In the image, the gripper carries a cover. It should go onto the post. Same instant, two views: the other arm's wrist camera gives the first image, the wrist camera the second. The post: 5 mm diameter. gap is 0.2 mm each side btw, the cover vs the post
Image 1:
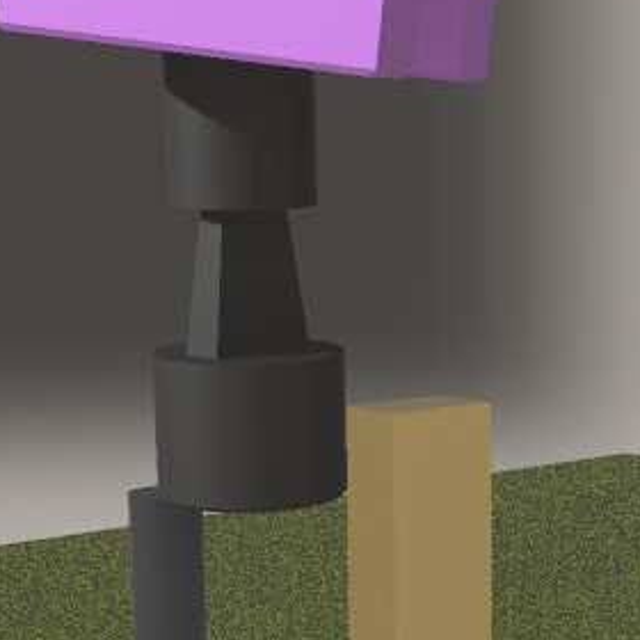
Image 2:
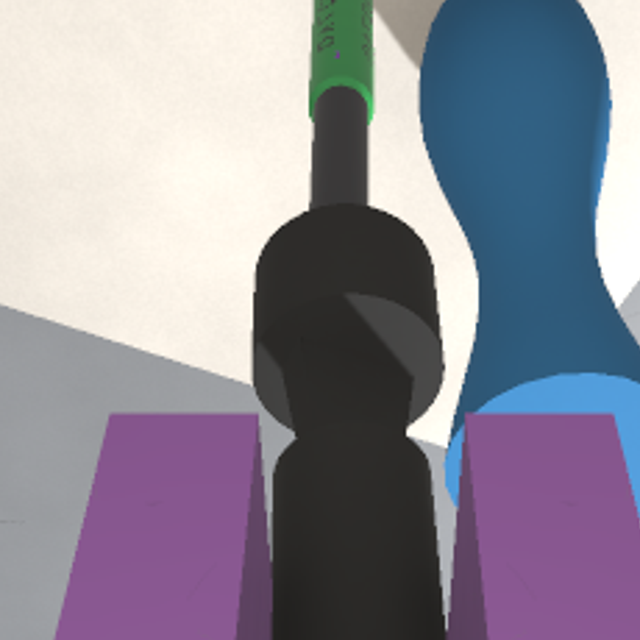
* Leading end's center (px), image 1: (253, 493)
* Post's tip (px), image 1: (165, 491)
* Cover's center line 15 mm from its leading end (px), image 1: (245, 267)
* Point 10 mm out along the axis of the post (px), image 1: (160, 344)
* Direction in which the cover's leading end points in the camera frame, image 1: [0.00, 0.97, 0.25]
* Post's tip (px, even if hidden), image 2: (336, 353)
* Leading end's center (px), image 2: (344, 281)
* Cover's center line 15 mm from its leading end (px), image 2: (350, 433)
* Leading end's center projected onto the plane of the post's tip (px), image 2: (344, 278)
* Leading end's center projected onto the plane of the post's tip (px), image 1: (253, 498)
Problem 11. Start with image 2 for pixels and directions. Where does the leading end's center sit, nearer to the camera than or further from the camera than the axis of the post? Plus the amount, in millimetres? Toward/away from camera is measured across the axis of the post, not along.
Nearer, 6.7 mm
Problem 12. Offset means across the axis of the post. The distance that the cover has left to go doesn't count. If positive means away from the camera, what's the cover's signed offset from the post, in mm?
-6.7 mm
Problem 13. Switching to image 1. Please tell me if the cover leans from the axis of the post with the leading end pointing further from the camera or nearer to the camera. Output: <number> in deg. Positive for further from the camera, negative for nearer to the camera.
2
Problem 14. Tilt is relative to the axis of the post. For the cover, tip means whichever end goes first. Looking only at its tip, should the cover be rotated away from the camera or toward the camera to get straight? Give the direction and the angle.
Toward the camera, 2°
